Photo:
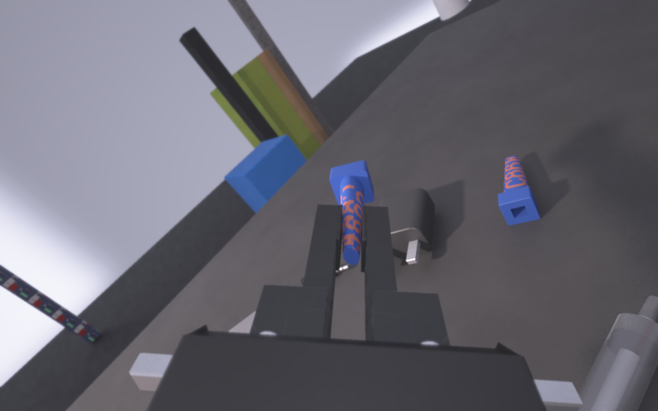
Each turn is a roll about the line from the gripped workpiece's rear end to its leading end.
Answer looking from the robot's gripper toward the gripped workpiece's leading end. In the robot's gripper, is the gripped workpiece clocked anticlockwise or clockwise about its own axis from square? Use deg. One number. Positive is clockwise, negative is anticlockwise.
-17
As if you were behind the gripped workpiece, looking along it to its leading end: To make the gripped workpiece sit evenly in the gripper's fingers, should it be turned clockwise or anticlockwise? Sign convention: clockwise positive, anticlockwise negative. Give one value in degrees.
17
